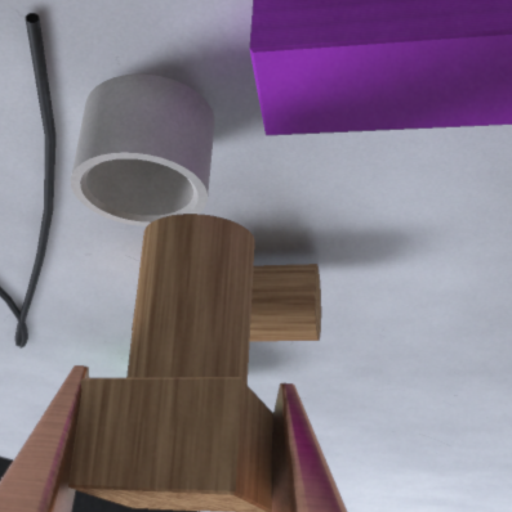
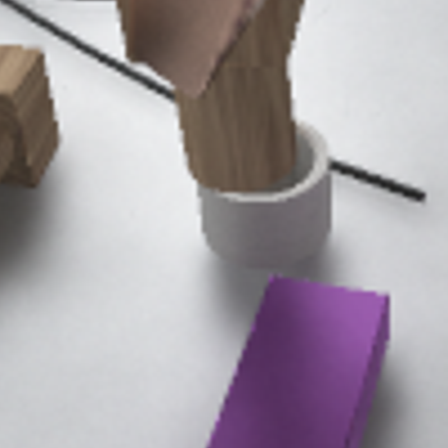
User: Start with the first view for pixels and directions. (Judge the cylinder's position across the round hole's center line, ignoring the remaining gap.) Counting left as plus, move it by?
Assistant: 13.7 mm
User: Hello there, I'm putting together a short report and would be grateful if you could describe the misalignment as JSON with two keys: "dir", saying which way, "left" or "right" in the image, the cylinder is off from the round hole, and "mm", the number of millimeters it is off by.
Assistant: {"dir": "right", "mm": 13.7}
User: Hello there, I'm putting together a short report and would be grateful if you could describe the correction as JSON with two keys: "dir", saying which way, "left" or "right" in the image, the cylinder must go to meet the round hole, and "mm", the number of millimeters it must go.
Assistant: {"dir": "left", "mm": 13.7}
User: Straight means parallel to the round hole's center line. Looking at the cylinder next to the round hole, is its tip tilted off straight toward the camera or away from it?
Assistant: Its tip is tilted off toward the camera.
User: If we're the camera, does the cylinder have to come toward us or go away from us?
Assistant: away from us
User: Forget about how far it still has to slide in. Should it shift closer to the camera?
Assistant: No
